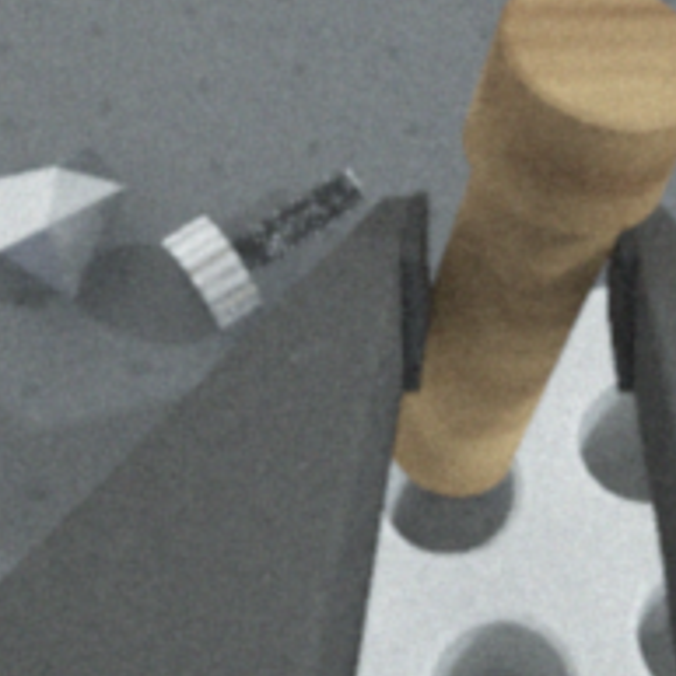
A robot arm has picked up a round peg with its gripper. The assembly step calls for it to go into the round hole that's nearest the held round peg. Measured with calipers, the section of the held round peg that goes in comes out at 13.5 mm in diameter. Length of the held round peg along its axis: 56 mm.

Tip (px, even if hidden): (446, 446)
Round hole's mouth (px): (448, 487)
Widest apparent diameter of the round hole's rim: 135 px
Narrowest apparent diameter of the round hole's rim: 128 px
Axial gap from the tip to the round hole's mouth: 9.7 mm
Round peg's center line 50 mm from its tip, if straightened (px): (419, 198)
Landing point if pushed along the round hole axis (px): (450, 479)

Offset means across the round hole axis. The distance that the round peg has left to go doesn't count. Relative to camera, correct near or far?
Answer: Near

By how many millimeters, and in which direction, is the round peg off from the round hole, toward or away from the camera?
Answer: 0.8 mm away from the camera

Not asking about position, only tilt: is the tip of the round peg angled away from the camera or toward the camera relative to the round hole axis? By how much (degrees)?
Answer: Toward, 10.7 degrees

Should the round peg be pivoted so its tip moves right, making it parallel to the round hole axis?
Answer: Yes
